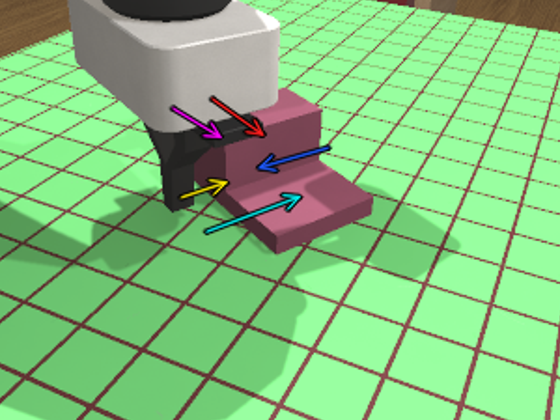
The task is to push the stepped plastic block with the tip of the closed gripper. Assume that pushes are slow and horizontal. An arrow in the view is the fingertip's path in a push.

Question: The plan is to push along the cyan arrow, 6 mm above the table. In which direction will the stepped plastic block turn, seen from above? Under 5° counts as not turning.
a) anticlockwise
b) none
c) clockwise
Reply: a
